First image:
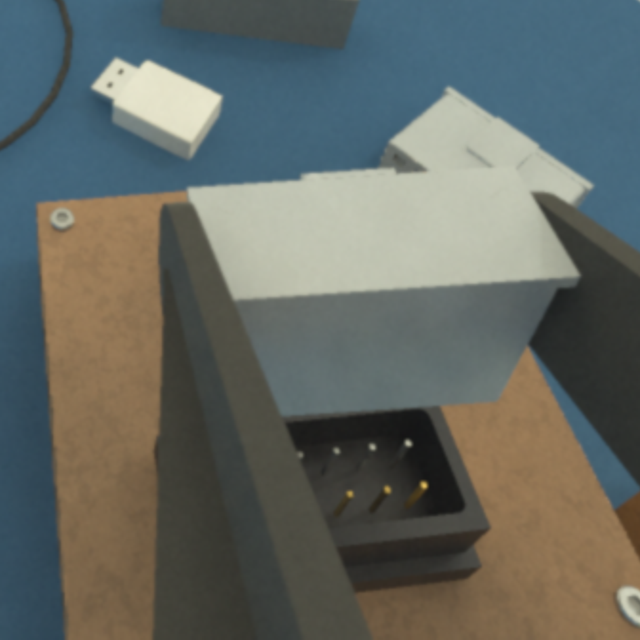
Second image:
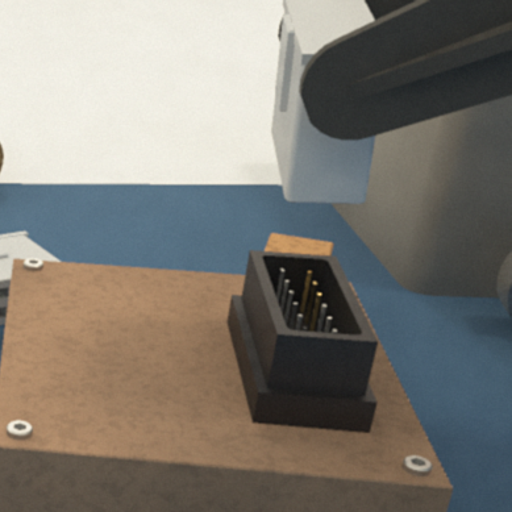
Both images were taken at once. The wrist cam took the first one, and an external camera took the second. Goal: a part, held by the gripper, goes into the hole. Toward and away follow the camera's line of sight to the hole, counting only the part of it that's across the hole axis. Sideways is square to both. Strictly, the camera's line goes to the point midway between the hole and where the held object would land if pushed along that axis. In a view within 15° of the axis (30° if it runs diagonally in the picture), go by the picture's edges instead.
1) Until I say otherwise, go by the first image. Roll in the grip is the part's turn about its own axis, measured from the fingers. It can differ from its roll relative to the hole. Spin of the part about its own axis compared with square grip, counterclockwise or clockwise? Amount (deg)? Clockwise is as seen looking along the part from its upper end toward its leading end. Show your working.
Across its leading end, its midline runs from [195, 366] to [478, 347]
Square in the fingers, that would run from [195, 367] to [478, 347]
So it's rolled about 0°
=> 0 degrees
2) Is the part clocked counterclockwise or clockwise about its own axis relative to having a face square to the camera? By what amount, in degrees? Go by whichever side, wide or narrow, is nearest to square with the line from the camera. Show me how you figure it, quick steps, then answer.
Across its leading end, its midline runs from [195, 366] to [478, 347]
Square to the camera, that would run from [202, 299] to [492, 424]
So it's rolled about 30° counterclockwise
=> counterclockwise, 30 degrees
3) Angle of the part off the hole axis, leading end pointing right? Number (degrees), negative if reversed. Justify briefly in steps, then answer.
Leading end at [337, 357]
20 mm back along its center line: [359, 273]
If it were straight, that would be at [373, 283]
The difference has a component of 17.2 px left
At about 9.22 px/mm, that's 17.2 / 9.22 = 1.9 mm
Its upper end leans asin(1.9 / 20) = 5° that way, so its leading end points right
=> 5
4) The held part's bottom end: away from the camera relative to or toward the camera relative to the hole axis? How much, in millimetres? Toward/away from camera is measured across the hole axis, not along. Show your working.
The first image: leading end at [337, 357], hole at [327, 470]
The second image: leading end at [314, 164], hole at [308, 292]
Let g be the gap along the axis, d the offset away from the first image's camera, and s the offset to the right in the first image
s ≈ -5.8 mm
In the first image it looks 12.3 mm out along the axis: 0.39 g + 0.92 d + 0.04 s = 12.3
In the second image it looks 25.6 mm out along the axis: 0.92 g + 0.21 d + 0.33 s = 25.6
Solving: g = 29.7 mm, d = 1.0 mm
=> away, 1.0 mm
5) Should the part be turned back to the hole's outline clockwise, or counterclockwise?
counterclockwise
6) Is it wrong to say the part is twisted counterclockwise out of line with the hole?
Yes
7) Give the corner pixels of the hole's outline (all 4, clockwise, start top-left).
[193, 432], [426, 407], [469, 512], [215, 542]
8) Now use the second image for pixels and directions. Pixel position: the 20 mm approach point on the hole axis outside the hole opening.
[326, 205]
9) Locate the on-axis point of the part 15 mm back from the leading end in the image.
[324, 93]
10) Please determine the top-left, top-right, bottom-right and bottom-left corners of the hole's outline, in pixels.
[261, 254], [327, 259], [363, 335], [287, 329]
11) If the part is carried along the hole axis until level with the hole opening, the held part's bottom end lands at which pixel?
[288, 297]
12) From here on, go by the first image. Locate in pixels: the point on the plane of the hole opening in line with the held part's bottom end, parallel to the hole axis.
[296, 439]
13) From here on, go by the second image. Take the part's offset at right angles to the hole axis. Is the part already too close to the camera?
Yes
